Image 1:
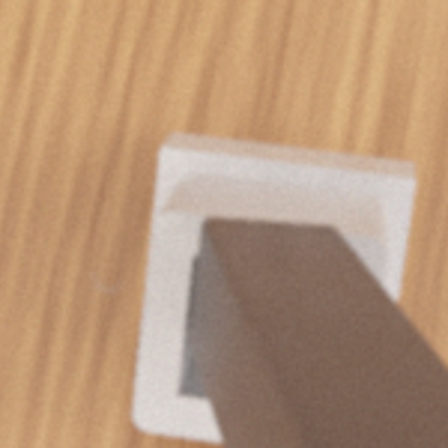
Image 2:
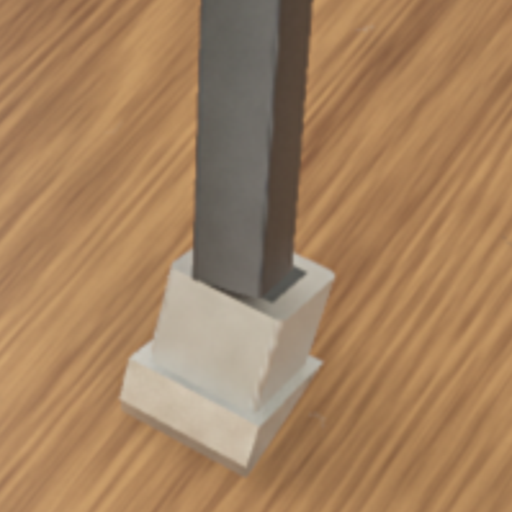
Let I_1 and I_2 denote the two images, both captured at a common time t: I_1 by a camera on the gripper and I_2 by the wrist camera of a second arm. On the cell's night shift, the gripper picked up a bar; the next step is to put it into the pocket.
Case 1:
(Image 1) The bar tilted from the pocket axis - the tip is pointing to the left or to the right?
Left
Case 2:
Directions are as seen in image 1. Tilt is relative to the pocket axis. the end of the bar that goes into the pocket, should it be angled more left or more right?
right
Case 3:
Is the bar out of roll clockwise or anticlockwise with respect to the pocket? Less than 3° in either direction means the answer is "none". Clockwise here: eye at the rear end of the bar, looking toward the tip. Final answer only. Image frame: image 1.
none
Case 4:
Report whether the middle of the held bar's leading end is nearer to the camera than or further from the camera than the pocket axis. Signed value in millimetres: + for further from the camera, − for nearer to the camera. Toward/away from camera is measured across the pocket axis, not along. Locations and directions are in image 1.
-5.9
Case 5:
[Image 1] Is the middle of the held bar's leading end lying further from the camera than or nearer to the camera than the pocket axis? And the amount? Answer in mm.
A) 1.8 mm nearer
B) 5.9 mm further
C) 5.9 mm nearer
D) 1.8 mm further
C
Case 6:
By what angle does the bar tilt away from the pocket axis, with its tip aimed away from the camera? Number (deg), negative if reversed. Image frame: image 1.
4
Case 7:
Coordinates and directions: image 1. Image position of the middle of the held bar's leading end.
(264, 288)
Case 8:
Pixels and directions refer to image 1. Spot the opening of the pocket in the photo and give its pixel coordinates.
(257, 336)
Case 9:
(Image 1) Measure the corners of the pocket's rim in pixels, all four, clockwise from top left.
(192, 255), (341, 275), (322, 417), (176, 396)
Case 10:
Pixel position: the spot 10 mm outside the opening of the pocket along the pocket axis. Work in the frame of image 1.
(250, 363)
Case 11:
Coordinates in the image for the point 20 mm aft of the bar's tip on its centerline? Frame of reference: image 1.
(290, 338)
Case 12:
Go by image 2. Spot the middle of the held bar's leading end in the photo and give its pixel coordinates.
(242, 273)
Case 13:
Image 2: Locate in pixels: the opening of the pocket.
(255, 270)
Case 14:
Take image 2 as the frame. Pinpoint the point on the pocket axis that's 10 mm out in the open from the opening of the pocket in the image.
(267, 226)
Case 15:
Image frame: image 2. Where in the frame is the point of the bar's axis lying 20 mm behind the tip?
(247, 176)
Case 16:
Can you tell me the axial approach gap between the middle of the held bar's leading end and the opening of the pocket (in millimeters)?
1.8
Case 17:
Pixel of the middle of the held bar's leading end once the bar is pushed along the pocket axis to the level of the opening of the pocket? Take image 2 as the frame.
(240, 281)
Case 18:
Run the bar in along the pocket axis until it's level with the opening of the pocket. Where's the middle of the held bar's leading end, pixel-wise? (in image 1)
(265, 284)
